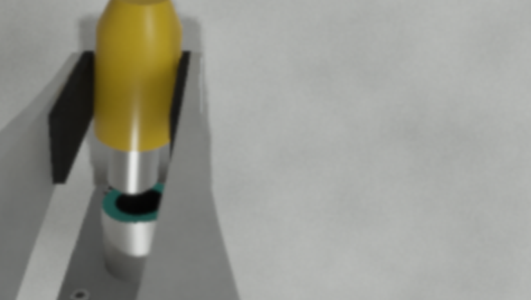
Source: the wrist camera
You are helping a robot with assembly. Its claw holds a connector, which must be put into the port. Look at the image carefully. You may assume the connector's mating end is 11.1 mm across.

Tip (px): (132, 183)
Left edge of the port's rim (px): (114, 203)
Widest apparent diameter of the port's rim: 51 px
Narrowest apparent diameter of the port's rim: 28 px
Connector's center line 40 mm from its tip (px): (140, 17)
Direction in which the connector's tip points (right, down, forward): [-0.08, 0.94, 0.33]
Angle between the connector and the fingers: 85°
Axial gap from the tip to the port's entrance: 6.3 mm
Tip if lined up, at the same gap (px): (139, 176)
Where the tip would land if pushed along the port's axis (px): (133, 208)
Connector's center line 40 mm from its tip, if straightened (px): (125, 11)

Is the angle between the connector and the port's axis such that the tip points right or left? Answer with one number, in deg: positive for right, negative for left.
-4

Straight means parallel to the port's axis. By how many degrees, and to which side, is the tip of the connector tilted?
4° to the left

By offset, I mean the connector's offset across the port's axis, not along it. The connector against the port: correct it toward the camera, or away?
away

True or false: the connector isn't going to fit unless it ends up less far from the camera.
False

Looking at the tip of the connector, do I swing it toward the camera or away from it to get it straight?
Toward
